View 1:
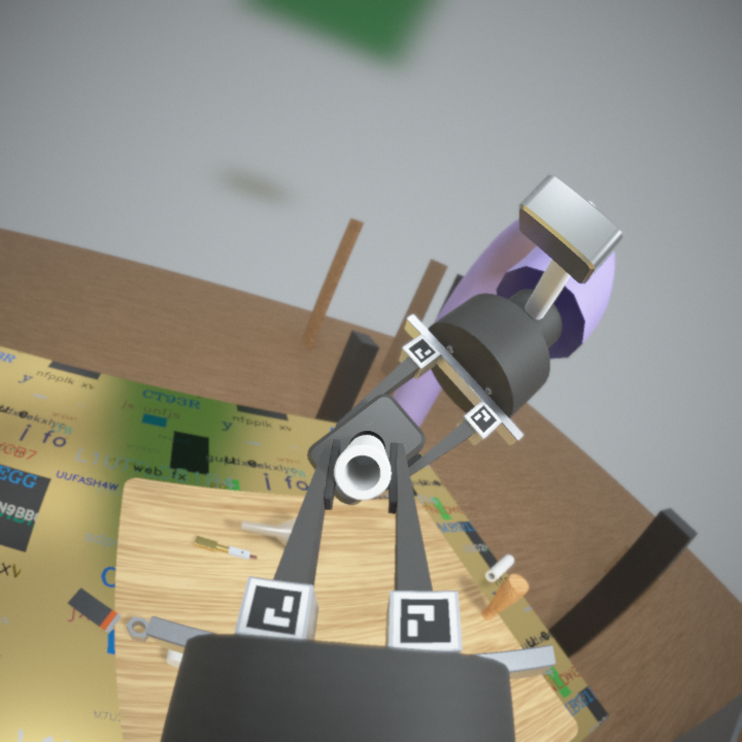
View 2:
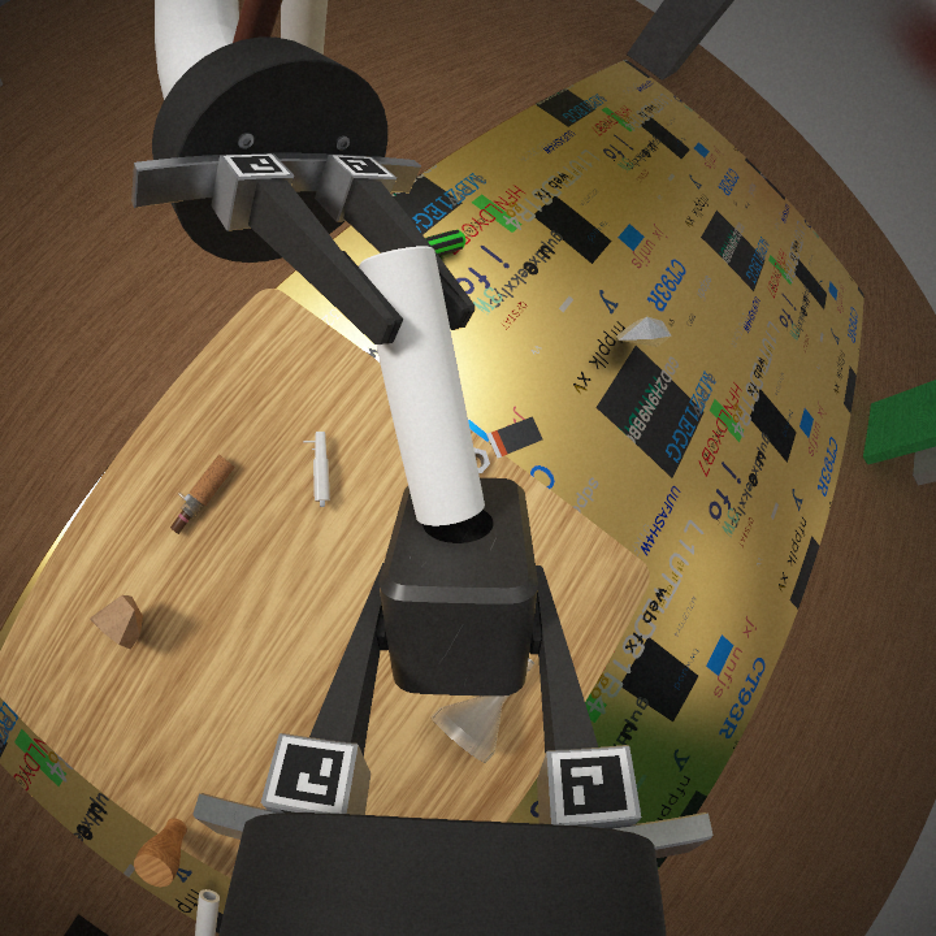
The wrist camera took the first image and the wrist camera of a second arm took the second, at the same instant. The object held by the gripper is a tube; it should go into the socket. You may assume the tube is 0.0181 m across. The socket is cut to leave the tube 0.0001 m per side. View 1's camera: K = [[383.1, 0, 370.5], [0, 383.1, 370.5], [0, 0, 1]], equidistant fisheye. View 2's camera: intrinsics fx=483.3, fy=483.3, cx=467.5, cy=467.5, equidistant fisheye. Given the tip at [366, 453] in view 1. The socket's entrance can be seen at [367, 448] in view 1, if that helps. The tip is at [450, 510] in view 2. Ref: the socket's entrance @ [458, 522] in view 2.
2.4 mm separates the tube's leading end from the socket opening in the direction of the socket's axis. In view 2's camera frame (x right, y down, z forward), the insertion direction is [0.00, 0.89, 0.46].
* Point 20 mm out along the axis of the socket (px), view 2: [457, 452]
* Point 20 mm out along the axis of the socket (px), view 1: [366, 440]
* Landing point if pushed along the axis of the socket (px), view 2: [450, 518]
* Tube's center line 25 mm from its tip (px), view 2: [430, 416]
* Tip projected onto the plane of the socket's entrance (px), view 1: [366, 454]
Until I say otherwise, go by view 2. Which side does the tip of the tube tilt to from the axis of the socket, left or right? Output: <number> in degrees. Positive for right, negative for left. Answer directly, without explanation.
11
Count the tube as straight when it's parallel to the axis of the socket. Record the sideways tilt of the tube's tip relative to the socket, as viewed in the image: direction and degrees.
Right, 11°
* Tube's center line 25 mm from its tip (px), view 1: [365, 459]
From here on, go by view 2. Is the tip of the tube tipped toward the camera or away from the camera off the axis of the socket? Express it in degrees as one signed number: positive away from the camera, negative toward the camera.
-10
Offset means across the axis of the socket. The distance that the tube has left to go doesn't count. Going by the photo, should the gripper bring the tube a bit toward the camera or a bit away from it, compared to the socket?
A bit toward the camera, 2.1 mm.
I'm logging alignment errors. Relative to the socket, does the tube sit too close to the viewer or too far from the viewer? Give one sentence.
It sits too far from the viewer.
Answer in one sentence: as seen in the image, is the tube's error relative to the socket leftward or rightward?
Its error is leftward.
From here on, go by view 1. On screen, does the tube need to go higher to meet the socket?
Yes
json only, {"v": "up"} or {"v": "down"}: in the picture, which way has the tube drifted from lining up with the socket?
{"v": "down"}
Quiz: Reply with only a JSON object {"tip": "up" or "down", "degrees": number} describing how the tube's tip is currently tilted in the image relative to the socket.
{"tip": "up", "degrees": 15}
